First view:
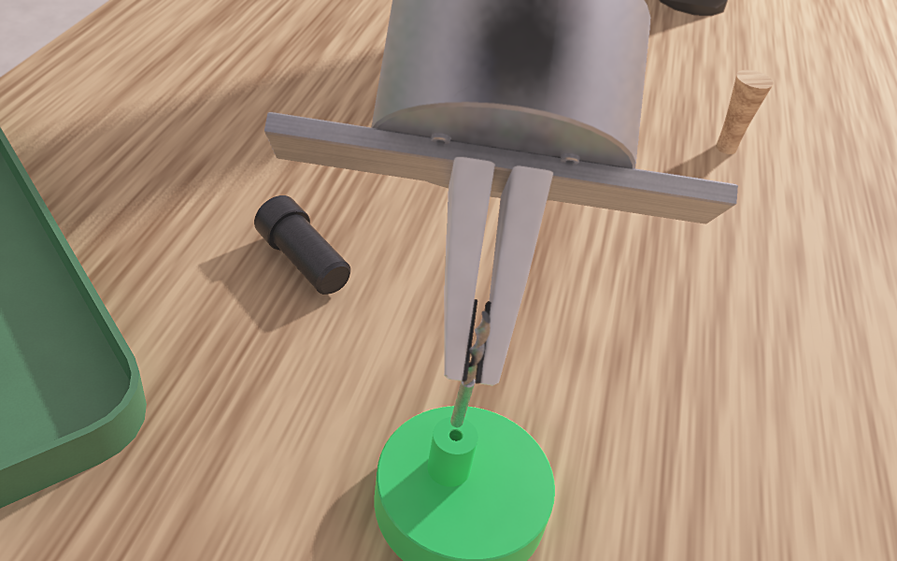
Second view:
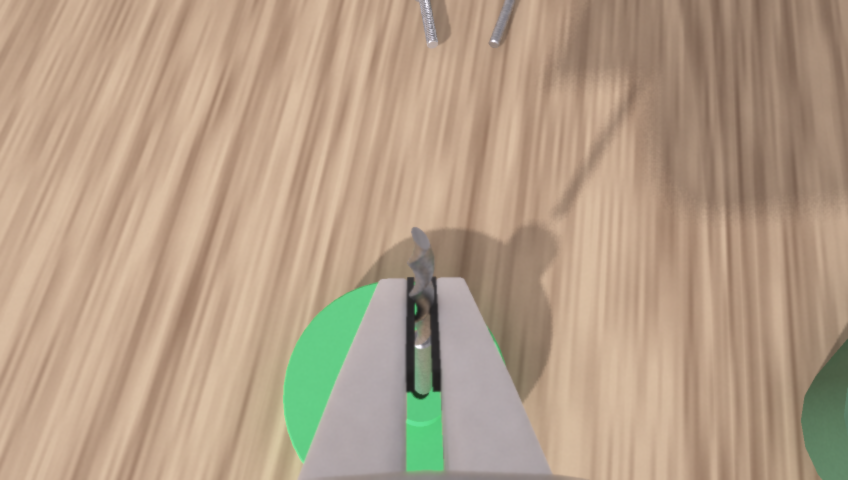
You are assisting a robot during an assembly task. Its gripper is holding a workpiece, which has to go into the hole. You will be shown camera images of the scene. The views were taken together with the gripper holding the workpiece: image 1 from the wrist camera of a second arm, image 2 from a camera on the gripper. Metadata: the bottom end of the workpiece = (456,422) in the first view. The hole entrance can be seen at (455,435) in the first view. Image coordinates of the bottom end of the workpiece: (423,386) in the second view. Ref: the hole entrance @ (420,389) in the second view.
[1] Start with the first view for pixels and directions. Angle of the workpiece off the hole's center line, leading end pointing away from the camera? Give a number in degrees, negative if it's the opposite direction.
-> 11
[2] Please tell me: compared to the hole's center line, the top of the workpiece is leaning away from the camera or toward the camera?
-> toward
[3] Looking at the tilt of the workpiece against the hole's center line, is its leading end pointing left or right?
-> left
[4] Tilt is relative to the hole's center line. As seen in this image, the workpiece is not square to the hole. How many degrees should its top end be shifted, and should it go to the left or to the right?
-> 2 degrees, to the left
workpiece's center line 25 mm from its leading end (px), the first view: (467,382)
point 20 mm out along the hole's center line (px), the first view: (464,393)
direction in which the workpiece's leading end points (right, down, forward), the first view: [-0.11, 0.57, 0.81]
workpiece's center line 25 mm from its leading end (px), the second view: (422,339)
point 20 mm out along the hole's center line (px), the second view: (421,377)
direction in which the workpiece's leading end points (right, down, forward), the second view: [0.01, 0.53, 0.85]
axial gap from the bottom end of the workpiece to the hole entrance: 6.3 mm
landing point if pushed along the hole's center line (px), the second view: (422,389)
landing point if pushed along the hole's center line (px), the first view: (454,434)
